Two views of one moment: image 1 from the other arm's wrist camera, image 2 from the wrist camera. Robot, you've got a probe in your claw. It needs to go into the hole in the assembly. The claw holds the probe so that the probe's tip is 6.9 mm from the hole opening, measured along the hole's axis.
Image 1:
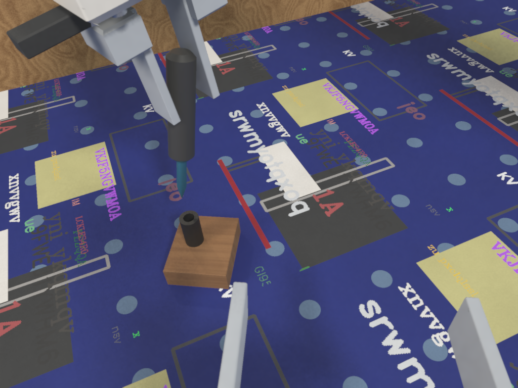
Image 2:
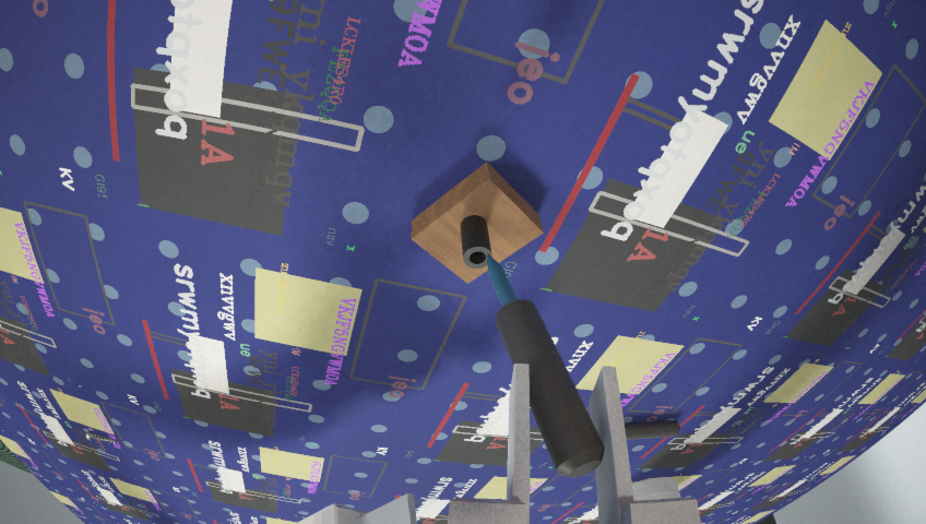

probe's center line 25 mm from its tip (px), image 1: (181, 153)

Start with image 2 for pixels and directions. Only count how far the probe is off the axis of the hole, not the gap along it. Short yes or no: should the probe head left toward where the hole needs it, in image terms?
Yes

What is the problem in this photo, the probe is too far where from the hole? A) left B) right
B
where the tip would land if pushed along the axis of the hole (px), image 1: (184, 207)
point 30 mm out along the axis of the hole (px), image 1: (176, 170)
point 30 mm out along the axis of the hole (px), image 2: (486, 329)
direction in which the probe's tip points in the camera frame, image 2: [-0.26, -0.65, 0.71]
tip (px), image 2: (488, 254)
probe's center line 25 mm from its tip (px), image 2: (516, 316)
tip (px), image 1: (181, 197)
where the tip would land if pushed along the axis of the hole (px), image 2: (485, 240)
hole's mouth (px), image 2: (477, 257)
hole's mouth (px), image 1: (188, 217)

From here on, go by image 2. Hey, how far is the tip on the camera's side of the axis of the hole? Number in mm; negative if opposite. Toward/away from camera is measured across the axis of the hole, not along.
7

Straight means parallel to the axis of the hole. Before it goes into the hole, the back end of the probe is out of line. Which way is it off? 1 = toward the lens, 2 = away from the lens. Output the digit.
2

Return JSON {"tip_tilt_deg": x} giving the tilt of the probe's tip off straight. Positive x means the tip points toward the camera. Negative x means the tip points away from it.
{"tip_tilt_deg": 3}
